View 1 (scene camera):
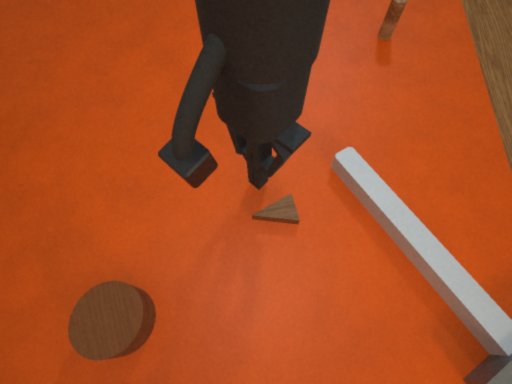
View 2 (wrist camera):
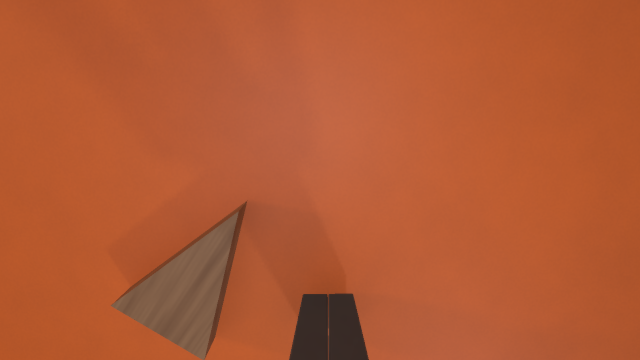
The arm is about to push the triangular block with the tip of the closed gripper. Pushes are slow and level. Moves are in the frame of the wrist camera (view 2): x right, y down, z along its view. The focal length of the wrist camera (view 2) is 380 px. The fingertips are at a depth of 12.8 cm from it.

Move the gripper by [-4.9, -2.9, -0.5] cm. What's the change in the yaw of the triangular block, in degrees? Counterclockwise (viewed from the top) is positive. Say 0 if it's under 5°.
48

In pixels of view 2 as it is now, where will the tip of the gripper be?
[178, 234]

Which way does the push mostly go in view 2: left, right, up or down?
left

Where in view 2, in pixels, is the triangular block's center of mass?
[190, 285]
